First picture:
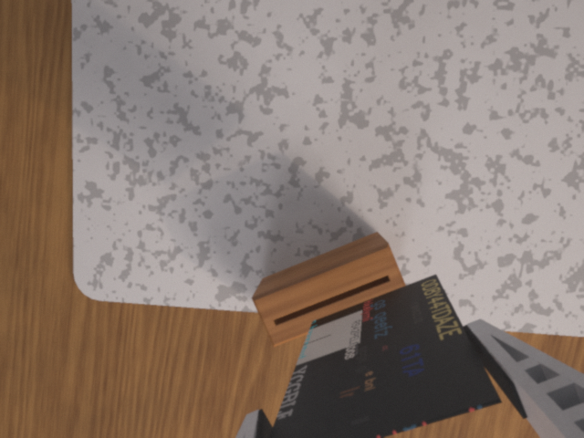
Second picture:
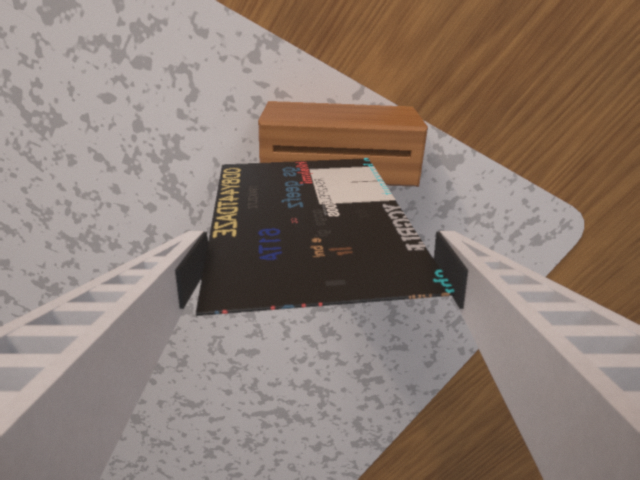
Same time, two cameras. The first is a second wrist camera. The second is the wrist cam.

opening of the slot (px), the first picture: x=330, y=300
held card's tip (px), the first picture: x=372, y=299
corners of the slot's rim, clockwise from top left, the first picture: x=273, y=320, x=387, y=275, x=390, y=280, x=275, y=325
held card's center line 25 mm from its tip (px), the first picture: x=372, y=323
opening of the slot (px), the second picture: x=342, y=151
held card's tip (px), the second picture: x=296, y=162
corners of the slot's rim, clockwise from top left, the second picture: x=272, y=145, x=411, y=150, x=410, y=157, x=272, y=152
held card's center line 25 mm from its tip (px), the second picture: x=302, y=188
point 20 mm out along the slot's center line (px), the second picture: x=344, y=168
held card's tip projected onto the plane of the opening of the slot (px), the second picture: x=298, y=148
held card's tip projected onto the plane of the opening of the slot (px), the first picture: x=367, y=287
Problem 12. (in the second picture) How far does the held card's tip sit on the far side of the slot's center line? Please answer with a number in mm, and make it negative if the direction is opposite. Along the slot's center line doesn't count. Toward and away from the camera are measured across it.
-0.9
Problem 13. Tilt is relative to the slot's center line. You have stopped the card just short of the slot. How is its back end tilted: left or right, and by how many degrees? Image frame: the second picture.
Right, 8°
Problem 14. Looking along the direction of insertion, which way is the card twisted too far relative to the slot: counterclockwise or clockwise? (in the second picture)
counterclockwise
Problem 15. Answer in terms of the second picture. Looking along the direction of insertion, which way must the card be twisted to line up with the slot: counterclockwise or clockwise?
clockwise
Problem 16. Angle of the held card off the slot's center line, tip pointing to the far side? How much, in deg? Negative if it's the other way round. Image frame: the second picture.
-1
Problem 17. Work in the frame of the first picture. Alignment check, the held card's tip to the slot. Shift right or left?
left
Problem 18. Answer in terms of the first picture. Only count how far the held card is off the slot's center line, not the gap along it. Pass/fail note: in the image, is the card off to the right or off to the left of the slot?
Off to the right
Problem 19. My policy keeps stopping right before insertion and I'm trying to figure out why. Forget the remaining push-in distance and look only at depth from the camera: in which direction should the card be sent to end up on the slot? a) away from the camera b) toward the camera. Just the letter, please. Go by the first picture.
a
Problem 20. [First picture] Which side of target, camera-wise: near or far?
Near.
